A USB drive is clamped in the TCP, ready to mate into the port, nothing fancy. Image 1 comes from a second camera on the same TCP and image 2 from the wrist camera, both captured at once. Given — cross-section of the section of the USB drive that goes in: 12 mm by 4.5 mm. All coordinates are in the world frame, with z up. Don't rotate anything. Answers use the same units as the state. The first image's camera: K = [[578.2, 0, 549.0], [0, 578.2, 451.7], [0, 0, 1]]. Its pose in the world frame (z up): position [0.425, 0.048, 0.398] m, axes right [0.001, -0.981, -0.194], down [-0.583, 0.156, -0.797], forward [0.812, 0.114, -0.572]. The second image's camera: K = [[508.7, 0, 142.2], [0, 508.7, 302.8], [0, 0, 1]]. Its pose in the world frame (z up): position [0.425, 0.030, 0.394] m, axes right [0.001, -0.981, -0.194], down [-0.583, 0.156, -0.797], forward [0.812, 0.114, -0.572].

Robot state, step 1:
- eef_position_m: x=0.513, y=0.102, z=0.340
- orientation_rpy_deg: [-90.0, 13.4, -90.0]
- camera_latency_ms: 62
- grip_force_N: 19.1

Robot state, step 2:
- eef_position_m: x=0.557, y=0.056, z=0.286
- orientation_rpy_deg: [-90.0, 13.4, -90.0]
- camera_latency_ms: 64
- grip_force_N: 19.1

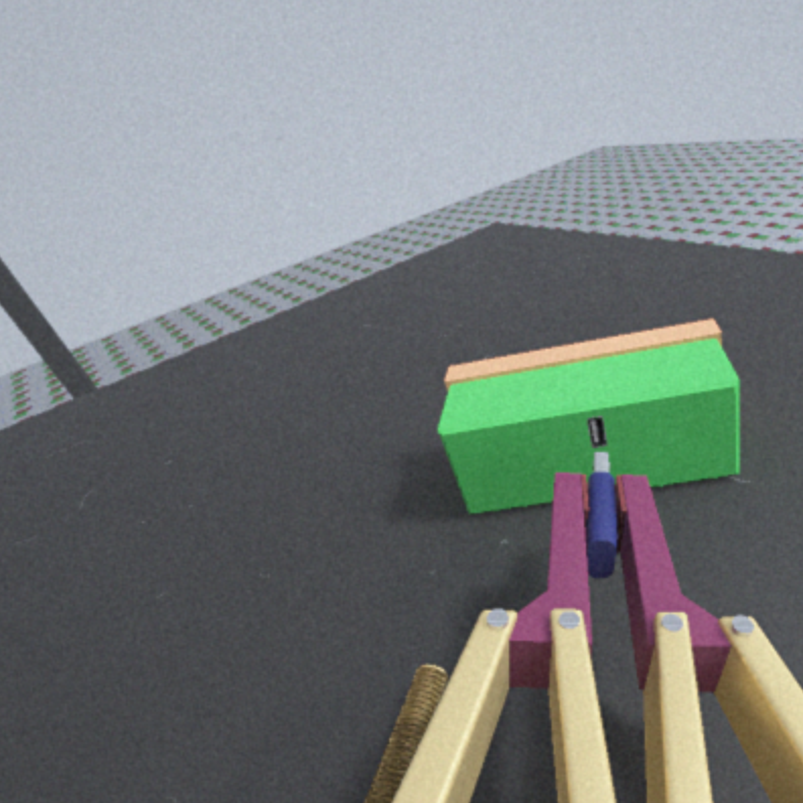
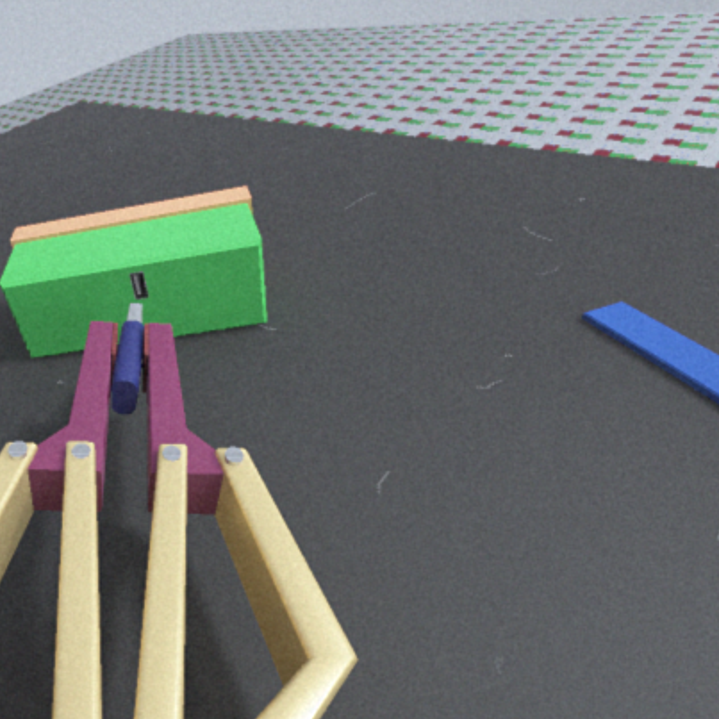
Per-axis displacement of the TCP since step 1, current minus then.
x=0.044, y=-0.046, z=-0.054

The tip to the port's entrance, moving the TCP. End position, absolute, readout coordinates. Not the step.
x=0.584, y=0.056, z=0.282

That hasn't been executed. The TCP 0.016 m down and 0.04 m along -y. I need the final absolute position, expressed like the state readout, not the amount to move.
x=0.557, y=0.016, z=0.270
